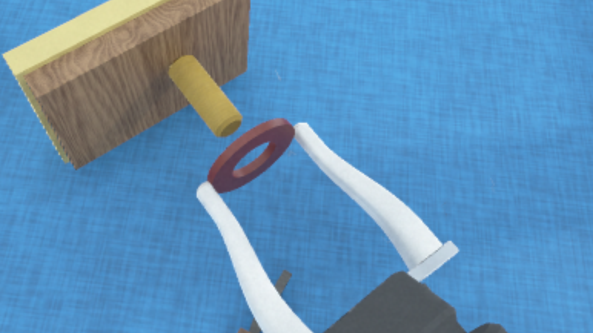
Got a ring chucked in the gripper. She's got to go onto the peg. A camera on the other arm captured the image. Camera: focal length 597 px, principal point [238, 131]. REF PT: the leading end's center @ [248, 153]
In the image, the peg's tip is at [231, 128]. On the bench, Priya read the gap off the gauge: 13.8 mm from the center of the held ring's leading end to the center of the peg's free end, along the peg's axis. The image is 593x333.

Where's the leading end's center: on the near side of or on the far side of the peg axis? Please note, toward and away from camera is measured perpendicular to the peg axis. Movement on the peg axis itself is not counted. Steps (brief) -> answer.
Leading end at [248, 153], peg at [231, 128]
Gap along the axis ≈ 13.8 mm
Pushed straight on, it lands at [232, 132]
Its miss has a component of 3.7 px to the far side
Scale that way ≈ 0.79 px/mm
Offset = 3.7 / 0.79 = 4.7 mm
Final answer: Far side

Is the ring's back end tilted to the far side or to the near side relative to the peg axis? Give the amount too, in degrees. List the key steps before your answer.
If it were straight, the ring would be seen about 70° from end-on
It's seen about 70° from end-on
Its back end leans 70 - 70 = 0°
Final answer: 0 degrees
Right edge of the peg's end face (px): [241, 121]
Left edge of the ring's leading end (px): [209, 184]
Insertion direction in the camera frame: [-0.58, -0.73, 0.38]
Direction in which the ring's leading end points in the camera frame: [-0.58, -0.73, 0.38]
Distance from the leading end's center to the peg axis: 4.7 mm
